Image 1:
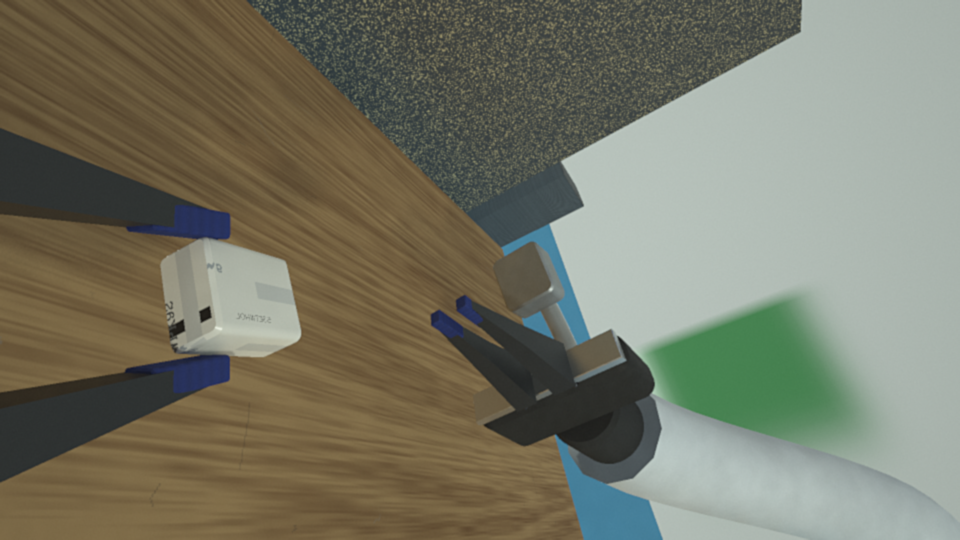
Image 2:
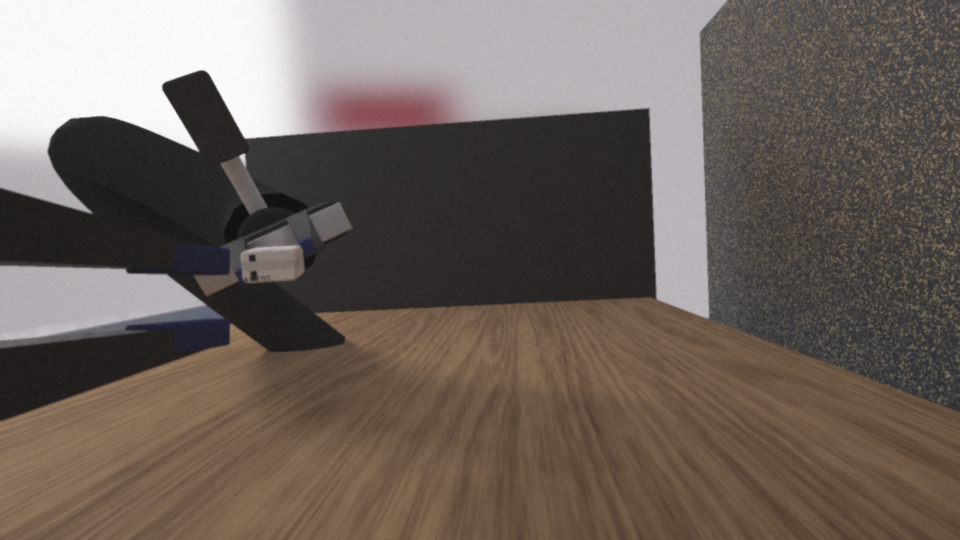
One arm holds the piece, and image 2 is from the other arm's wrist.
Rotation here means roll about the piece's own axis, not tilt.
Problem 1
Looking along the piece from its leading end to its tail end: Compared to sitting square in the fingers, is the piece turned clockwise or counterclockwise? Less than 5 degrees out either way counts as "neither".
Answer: Clockwise
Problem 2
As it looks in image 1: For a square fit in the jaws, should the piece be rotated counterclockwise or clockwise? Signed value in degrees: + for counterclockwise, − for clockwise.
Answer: -23
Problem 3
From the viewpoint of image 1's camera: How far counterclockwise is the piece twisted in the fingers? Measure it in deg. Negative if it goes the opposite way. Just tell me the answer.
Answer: 23
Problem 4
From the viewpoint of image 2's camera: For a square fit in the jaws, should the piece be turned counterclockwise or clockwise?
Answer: Counterclockwise
